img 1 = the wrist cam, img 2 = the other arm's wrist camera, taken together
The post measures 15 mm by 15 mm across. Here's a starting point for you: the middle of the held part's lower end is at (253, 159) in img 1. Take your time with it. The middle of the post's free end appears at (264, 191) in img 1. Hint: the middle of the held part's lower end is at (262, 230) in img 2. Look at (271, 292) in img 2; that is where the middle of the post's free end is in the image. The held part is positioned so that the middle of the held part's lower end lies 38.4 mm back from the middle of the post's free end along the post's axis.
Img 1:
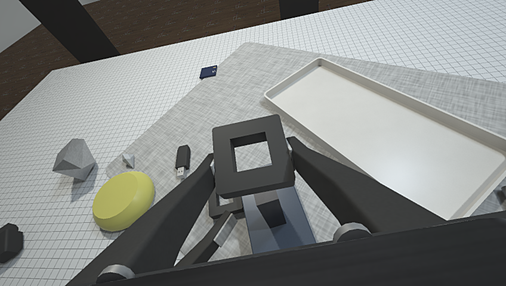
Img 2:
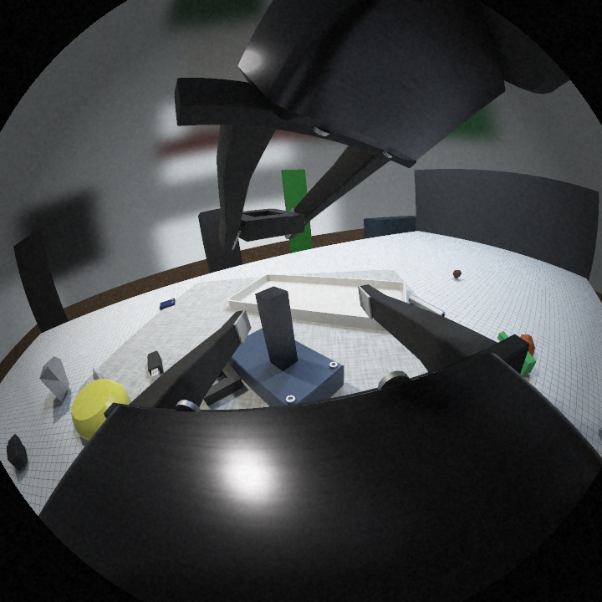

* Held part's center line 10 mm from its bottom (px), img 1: (249, 151)
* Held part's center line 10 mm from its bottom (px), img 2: (261, 213)
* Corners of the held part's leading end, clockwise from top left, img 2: (223, 230), (272, 222), (305, 232), (246, 242)
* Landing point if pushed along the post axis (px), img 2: (271, 291)
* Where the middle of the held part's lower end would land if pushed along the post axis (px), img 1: (265, 189)

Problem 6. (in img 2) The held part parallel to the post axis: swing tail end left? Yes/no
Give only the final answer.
Yes

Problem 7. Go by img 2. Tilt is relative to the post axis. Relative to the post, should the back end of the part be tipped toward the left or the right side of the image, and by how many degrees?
Toward the left side, 6.5 degrees

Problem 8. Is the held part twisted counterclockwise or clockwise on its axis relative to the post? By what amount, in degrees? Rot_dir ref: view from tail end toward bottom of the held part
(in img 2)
6.1° clockwise

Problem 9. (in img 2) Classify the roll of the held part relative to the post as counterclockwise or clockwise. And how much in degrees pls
6.1° clockwise

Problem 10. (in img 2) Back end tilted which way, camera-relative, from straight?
Toward the camera.

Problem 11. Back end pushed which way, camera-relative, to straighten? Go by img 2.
Away from the camera.

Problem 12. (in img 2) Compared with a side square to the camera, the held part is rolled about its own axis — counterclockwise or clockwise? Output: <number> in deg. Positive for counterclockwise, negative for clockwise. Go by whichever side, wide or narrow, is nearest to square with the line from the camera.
27.8
